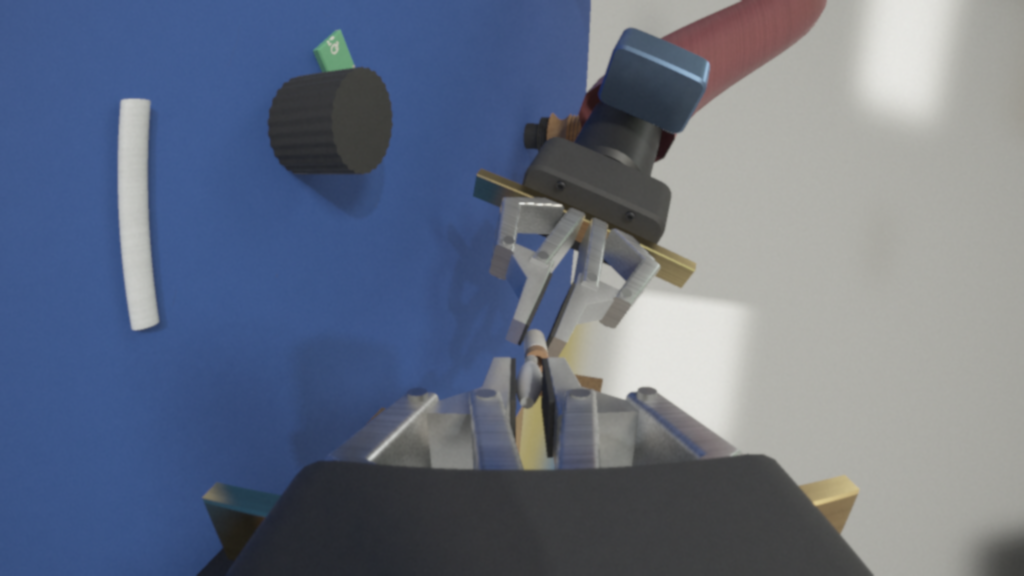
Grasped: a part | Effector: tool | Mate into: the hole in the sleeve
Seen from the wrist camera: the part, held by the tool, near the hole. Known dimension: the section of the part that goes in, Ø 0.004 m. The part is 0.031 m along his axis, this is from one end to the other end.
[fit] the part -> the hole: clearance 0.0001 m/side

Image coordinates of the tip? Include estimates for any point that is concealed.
x=531, y=360

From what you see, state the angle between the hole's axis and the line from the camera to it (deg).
22°

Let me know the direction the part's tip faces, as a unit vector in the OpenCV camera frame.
[0.07, -0.20, 0.98]

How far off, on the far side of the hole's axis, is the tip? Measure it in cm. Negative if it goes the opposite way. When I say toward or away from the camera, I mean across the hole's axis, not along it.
-0.2

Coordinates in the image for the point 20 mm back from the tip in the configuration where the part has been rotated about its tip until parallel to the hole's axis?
x=533, y=385

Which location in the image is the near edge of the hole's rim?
x=536, y=355

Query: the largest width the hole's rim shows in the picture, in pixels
13 px

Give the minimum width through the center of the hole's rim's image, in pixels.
12 px

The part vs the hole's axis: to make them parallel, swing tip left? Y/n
yes

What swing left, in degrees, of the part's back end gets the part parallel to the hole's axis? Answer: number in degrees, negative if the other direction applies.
-4

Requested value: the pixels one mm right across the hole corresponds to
3.0

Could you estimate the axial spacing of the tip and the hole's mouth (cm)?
0.3 cm

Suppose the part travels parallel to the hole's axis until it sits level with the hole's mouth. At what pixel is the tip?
x=530, y=357

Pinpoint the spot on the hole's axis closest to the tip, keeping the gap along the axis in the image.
x=537, y=365

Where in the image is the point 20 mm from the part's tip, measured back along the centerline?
x=528, y=385

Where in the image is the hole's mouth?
x=537, y=361

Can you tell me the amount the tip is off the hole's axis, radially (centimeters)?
0.3 cm
